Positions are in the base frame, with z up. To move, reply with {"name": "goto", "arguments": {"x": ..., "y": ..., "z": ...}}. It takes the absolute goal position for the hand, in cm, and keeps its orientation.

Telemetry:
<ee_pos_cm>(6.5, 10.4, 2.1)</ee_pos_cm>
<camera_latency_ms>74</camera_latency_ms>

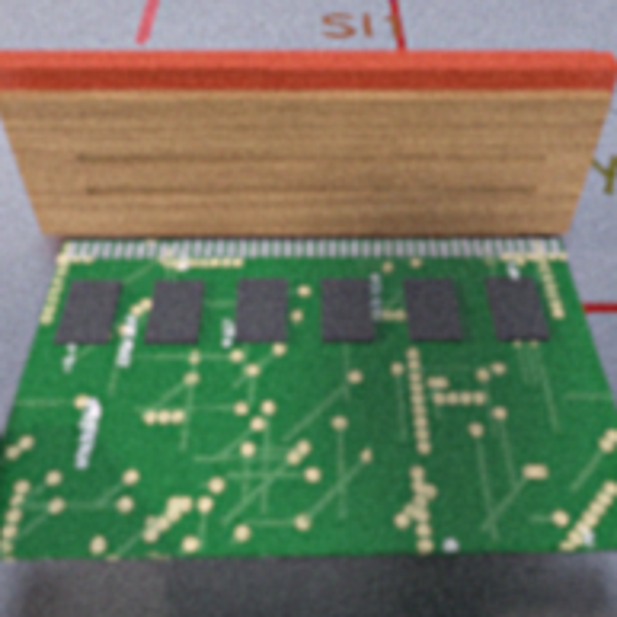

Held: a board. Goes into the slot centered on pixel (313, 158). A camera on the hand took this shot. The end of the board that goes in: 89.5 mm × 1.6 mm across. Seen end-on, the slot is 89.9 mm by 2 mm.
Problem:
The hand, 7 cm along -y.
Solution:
{"name": "goto", "arguments": {"x": 6.5, "y": 3.4, "z": 2.1}}
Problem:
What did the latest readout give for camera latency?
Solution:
74 ms
